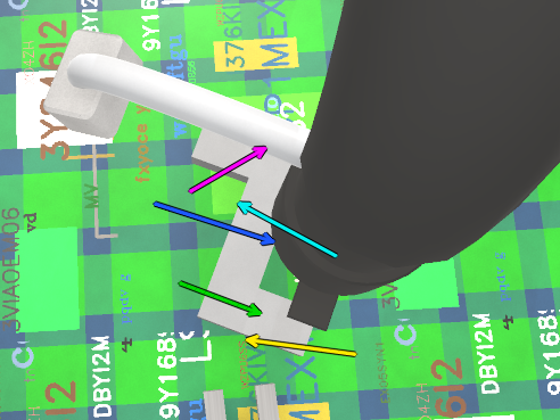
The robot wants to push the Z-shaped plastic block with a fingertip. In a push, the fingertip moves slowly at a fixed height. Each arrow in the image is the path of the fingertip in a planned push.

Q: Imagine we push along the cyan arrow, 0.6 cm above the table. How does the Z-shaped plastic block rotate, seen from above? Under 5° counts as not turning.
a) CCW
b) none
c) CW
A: a
